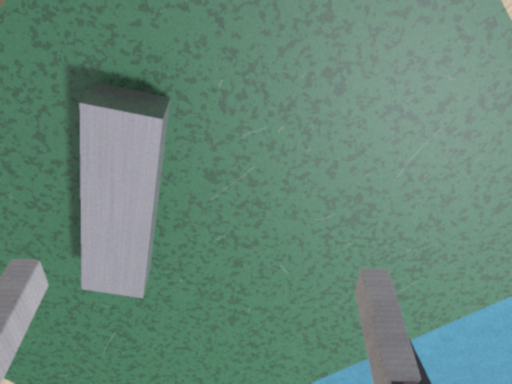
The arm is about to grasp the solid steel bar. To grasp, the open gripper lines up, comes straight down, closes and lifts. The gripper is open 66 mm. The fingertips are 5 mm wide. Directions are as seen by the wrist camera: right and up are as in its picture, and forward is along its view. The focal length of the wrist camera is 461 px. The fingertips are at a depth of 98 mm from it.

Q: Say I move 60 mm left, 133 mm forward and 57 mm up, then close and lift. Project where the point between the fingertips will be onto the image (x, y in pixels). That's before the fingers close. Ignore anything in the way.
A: [113, 113]

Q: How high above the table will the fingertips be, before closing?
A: 3 mm

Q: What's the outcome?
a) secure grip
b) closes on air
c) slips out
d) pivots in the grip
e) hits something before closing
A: d
